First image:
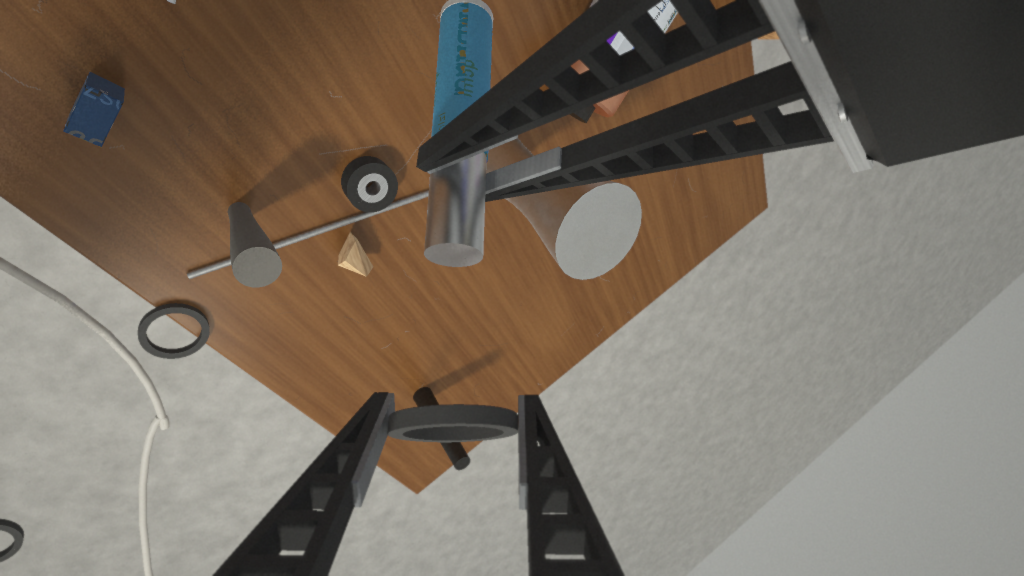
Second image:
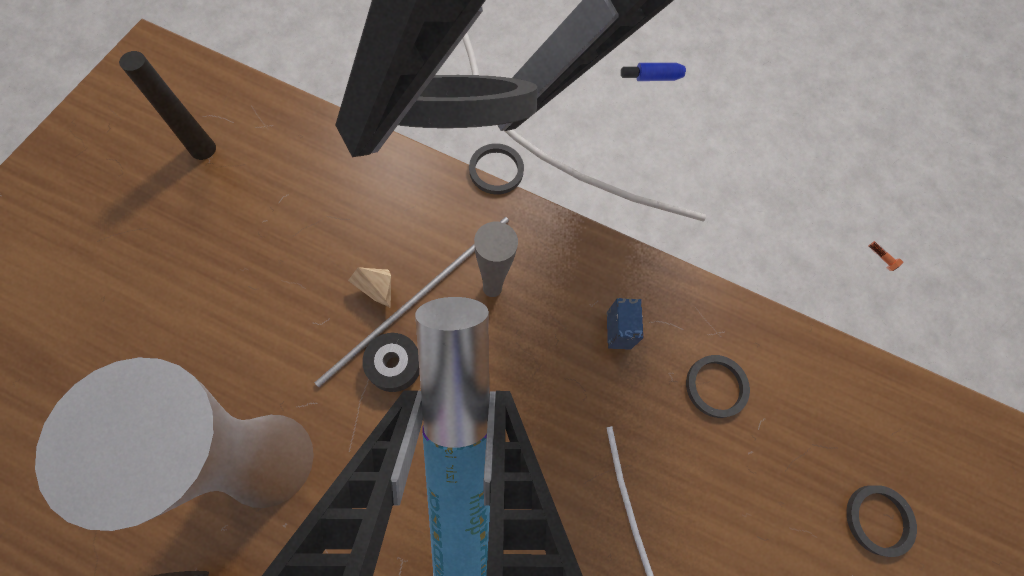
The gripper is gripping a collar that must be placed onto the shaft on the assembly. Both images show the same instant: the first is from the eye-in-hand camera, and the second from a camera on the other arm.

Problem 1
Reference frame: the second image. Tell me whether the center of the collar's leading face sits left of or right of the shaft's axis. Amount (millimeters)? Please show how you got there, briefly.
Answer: Leading end at (452, 110), shaft at (452, 312)
Gap along the axis ≈ 58.0 mm
Pushed straight on, it lands at (460, 325)
Its miss has a component of 7.7 px right
Scale that way ≈ 3.5 px/mm
Offset = 7.7 / 3.5 = 2.2 mm
So: right, 2.2 mm
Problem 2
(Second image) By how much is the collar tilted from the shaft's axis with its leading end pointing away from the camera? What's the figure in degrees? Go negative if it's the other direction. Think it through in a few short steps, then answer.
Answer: If it were straight, the collar would be seen about 83° from end-on
It's seen about 80° from end-on
Its tail end leans 83 - 80 = 3° closer to the camera, so its leading end points farther from the camera
So: 3
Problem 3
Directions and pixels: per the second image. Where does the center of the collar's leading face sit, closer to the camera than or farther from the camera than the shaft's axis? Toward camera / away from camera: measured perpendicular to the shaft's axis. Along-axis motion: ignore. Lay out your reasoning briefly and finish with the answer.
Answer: The second image: leading end at (452, 110), shaft at (452, 312)
The first image: leading end at (453, 416), shaft at (453, 255)
Let g be the gap along the axis, d the offset away from the second image's camera, and s the offset to the right in the second image
s ≈ 2.2 mm
In the second image it looks 47.9 mm out along the axis: 0.89 g + 0.46 d = 47.9
In the first image it looks 2.8 mm across the axis (right is positive): -0.58 d - 0.81 s = 2.8
Solving: g = 57.9 mm, d = -7.9 mm
So: closer
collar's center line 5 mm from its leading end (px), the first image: (453, 432)
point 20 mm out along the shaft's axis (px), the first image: (450, 308)
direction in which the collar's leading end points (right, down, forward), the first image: [-0.03, -0.92, 0.38]
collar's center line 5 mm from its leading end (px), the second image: (451, 88)
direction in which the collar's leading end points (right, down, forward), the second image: [0.00, 0.88, 0.47]
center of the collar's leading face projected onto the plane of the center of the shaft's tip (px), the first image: (462, 247)
